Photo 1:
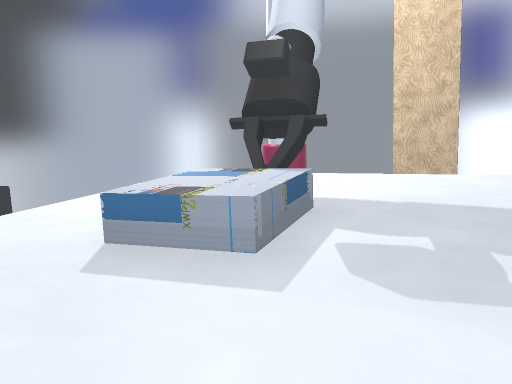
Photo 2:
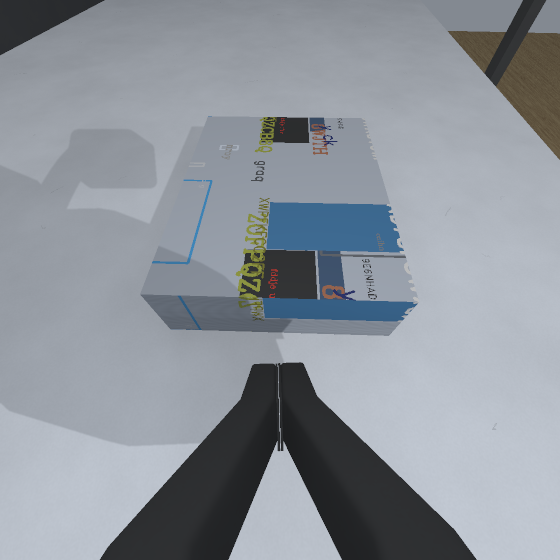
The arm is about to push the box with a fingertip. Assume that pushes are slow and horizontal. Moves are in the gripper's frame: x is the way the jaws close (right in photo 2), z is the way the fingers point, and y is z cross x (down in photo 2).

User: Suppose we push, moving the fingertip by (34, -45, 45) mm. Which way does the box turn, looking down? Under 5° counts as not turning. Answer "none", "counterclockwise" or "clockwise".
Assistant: counterclockwise

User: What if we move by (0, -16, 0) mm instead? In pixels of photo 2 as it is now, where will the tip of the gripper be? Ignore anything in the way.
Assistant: (277, 343)
